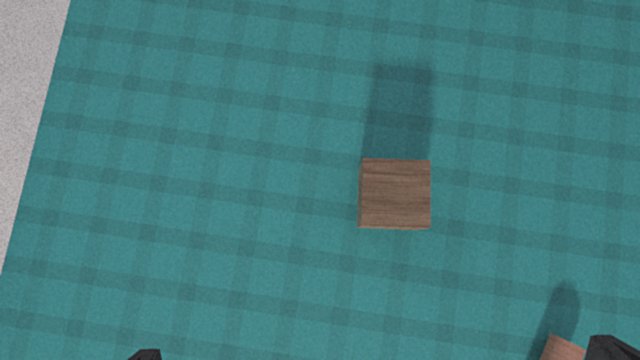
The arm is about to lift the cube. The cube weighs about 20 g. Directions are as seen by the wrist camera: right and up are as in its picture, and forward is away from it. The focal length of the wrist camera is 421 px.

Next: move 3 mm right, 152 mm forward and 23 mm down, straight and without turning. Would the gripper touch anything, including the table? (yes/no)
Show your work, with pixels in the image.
Path of the gripper's tip: [373, 358] to [346, 289]
Height above the table: 123 mm to -31 mm
After 121 mm, a finger hits the table at [246, 307].
Answer: yes

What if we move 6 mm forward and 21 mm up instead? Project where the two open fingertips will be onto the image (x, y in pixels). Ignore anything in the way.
[172, 273] and [570, 259]
